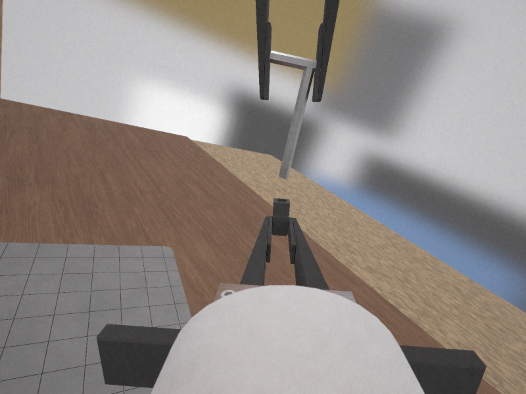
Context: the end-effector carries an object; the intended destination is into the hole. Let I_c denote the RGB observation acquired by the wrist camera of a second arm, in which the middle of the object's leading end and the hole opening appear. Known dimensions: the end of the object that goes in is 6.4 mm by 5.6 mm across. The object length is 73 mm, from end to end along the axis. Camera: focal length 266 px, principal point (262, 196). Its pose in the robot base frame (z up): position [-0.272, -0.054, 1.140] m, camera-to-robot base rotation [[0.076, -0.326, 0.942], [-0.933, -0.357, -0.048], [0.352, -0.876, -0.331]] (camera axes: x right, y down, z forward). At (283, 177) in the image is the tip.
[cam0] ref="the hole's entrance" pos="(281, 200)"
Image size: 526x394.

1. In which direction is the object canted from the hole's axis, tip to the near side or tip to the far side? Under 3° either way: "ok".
ok

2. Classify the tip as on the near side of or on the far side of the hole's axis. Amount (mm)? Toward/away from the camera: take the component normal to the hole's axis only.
Unclear from this view: probably between 2.0 mm to the near side and 8.0 mm to the far side. I'd look again from closer, or from another side.

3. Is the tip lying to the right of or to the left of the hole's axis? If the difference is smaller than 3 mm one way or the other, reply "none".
none

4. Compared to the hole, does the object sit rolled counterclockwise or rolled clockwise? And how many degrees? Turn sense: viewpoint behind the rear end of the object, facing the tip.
Unclear from this view: probably between 9° clockwise and 39° counterclockwise. A closer look or another angle would help.

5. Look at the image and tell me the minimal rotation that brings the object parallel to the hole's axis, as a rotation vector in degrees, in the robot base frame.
[-10, 1, 0]

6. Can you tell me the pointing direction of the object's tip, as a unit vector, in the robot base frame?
[-0.05, -0.15, -0.99]

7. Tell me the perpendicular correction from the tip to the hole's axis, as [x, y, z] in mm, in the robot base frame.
[-3.7, 0.2, 0.2]

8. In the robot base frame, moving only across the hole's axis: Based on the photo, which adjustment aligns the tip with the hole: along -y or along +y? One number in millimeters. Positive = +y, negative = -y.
0.2

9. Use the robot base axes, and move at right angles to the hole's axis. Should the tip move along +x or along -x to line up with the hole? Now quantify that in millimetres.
Can't tell exactly from this view: somewhere between 8.0 mm -x and 3.0 mm +x. A closer look or another angle would help.

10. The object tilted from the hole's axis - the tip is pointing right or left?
left

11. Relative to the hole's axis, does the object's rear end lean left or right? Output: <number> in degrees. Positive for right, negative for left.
10
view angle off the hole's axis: 74°
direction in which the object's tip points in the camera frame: [-0.21, 0.93, 0.29]
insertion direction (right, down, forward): [-0.04, 0.96, 0.27]
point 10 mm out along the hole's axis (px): (282, 185)
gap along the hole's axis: 14.8 mm
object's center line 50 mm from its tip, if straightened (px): (288, 97)
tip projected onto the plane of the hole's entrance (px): (281, 198)
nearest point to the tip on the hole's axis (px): (283, 178)
